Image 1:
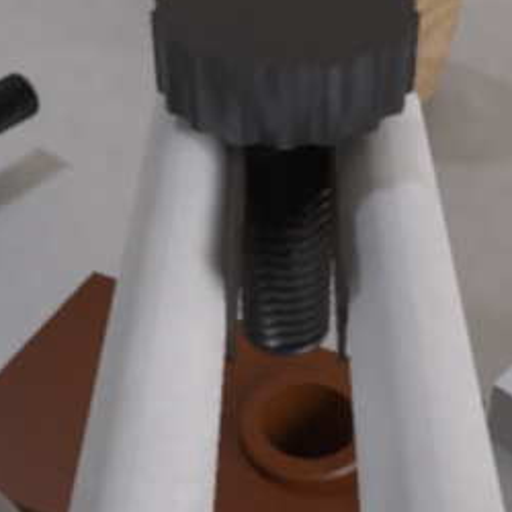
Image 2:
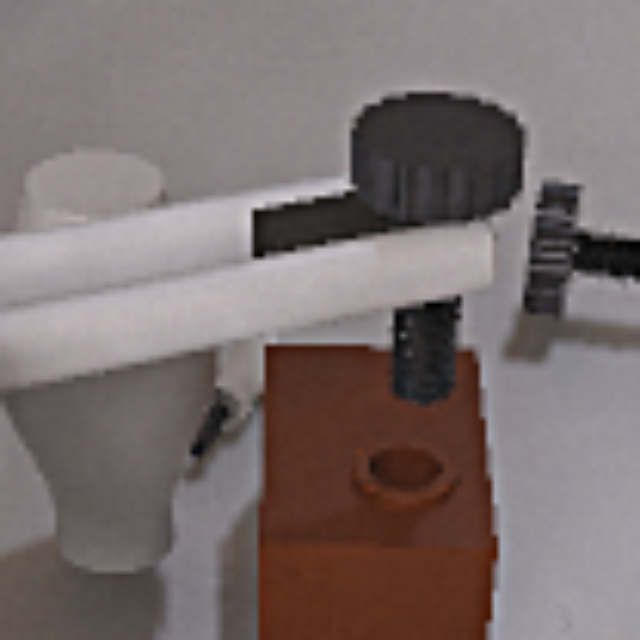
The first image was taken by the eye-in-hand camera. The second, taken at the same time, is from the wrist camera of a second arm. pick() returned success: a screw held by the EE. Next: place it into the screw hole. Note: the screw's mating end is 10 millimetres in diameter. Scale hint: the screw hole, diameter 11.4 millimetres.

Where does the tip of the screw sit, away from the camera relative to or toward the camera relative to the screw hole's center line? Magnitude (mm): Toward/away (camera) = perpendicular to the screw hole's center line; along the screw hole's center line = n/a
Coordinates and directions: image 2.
4.0 mm away
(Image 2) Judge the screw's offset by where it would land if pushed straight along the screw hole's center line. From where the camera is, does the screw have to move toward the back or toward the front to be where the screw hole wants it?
front
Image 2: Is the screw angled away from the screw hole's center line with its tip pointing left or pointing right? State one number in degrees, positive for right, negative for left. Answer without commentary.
0
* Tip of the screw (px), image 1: (285, 327)
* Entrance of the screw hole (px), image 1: (309, 419)
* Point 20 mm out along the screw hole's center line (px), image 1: (311, 289)
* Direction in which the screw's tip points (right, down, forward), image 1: [0.00, 0.82, 0.57]
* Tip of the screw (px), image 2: (421, 388)
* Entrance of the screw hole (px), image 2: (405, 467)
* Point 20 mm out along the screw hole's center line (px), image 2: (412, 349)
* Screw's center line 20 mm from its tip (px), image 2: (429, 264)
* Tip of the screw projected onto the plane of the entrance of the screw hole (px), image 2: (416, 453)
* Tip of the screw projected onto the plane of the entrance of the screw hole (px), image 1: (285, 397)
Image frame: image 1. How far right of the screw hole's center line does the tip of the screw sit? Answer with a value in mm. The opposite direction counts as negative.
-2.7
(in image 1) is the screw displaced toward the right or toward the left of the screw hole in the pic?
toward the left
